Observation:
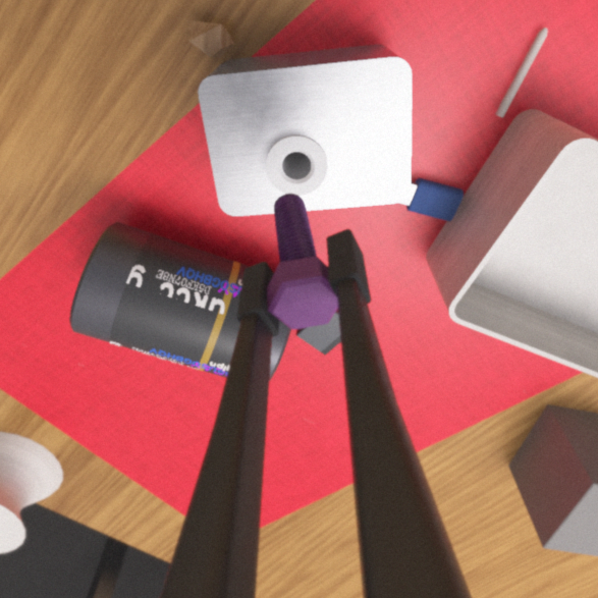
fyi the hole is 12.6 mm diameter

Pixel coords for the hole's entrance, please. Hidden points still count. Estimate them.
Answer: x=296, y=166
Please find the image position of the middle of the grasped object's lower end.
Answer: x=289, y=206
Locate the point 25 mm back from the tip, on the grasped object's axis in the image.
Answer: x=296, y=247
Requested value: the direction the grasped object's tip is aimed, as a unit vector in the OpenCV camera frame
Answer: [-0.11, -0.58, 0.80]
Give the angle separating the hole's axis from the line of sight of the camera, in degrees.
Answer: 19
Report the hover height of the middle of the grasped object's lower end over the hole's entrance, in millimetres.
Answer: 34
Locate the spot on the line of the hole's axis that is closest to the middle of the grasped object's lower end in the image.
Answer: x=294, y=198
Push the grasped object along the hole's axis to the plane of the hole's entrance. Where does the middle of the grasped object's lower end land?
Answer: x=291, y=173
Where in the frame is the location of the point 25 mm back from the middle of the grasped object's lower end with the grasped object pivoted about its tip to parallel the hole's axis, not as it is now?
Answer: x=286, y=238
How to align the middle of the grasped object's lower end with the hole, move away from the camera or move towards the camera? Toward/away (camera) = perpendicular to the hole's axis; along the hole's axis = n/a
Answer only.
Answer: towards
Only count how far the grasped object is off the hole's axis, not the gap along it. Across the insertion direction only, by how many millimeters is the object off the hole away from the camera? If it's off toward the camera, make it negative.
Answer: +3 mm
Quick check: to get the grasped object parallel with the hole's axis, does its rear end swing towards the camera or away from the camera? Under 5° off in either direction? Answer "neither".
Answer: towards
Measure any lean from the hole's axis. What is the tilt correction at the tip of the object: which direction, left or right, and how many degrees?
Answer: Right, 8°
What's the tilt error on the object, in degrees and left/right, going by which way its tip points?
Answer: 8° left
